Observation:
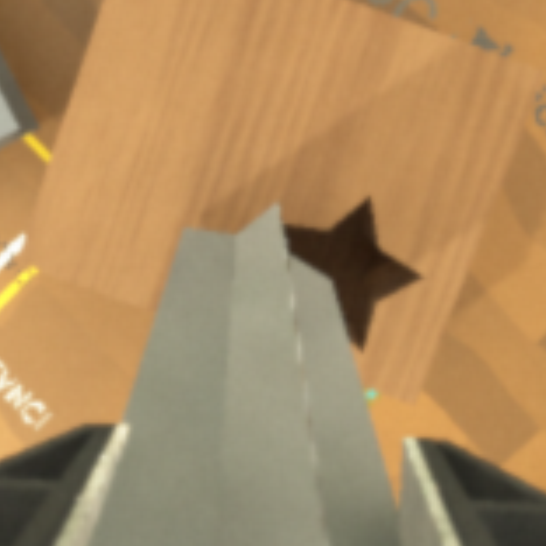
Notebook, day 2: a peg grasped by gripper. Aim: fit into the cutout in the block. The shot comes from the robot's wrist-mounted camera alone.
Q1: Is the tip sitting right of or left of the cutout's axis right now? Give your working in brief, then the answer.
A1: Tip at (249,277), cutout at (340,274)
Gap along the axis ≈ 1.9 mm
Pushed straight in, it lands at (249,275)
Its miss has a component of 91.3 px left
Scale that way ≈ 5.66 px/mm
Offset = 91.3 / 5.66 = 16.1 mm
Final answer: left
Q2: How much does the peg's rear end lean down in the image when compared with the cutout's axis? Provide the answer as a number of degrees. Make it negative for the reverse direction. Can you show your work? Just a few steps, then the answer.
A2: Tip at (249,277)
50 mm back along its center line: (247,382)
If it were straight, that would be at (238,337)
The difference has a component of 46.3 px down in the image
At about 7.88 px/mm, that's 46.3 / 7.88 = 5.9 mm
Its rear end leans asin(5.9 / 50) = 7° that way, so its tip points up in the image
Final answer: 7
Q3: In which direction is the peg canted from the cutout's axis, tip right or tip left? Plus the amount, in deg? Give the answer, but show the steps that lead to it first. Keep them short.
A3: Tip at (249,277)
50 mm back along its center line: (247,382)
If it were straight, that would be at (238,337)
The difference has a component of 8.7 px right
At about 8.04 px/mm, that's 8.7 / 8.04 = 1.1 mm
Its rear end leans asin(1.1 / 50) = 1° that way, so its tip points left
Final answer: 1 degree left
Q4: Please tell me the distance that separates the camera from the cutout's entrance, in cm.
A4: 17.2 cm
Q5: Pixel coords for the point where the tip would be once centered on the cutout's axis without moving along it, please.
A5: (341,275)
